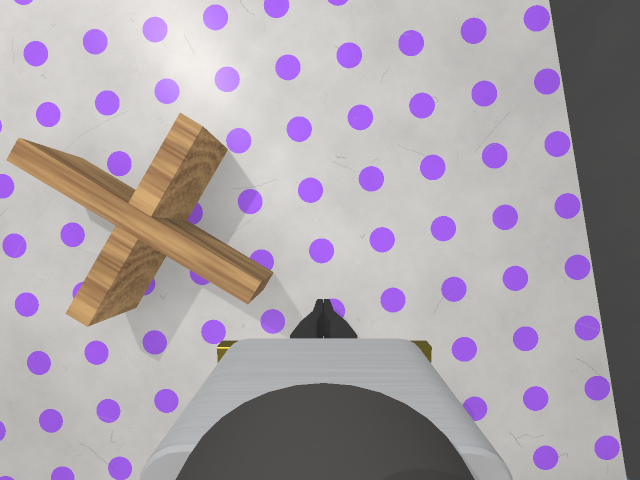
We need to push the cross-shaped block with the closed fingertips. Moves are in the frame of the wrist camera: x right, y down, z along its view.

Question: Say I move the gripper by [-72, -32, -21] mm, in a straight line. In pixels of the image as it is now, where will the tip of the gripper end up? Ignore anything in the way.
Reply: [205, 271]

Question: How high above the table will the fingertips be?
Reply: 29 mm

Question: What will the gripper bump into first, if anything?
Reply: The cross-shaped block
